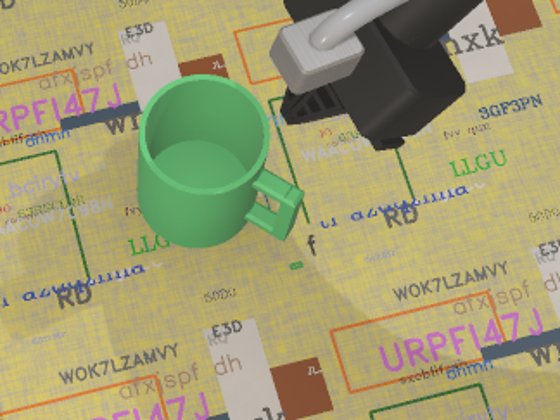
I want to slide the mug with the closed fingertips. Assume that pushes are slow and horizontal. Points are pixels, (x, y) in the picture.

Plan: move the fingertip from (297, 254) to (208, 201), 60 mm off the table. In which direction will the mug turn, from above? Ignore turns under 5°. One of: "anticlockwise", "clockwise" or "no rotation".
clockwise
